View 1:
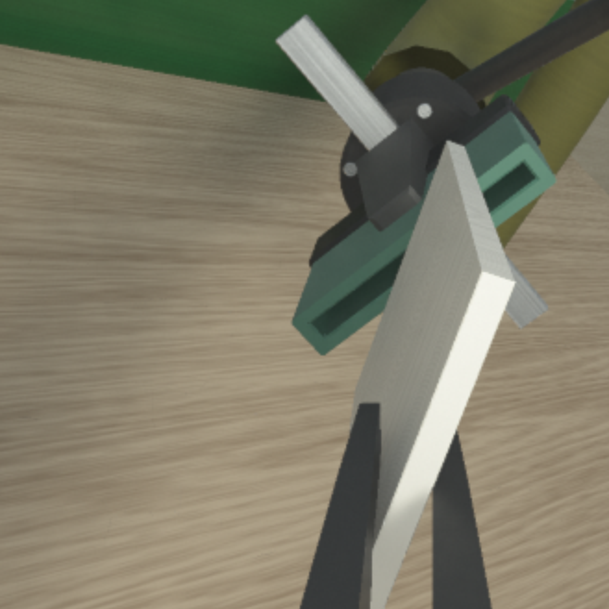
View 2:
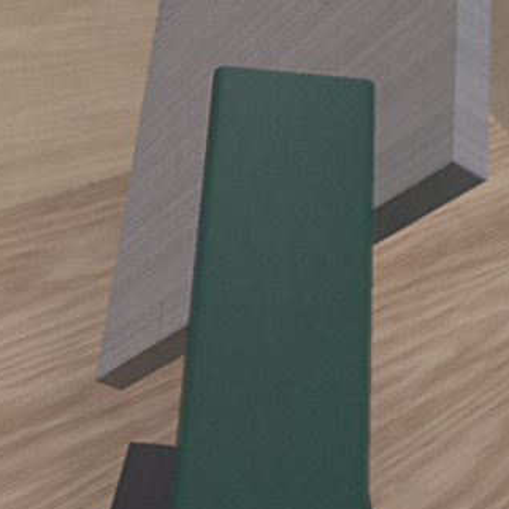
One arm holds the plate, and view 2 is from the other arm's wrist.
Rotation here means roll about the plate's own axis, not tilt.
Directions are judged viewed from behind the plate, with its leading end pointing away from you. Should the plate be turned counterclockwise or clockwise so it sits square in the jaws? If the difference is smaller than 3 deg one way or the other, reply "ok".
Counterclockwise

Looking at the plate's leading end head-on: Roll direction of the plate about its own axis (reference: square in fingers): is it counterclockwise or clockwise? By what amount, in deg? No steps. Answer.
Counterclockwise, 20 deg

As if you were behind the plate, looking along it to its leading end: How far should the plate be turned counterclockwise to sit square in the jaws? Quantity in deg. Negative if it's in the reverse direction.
20
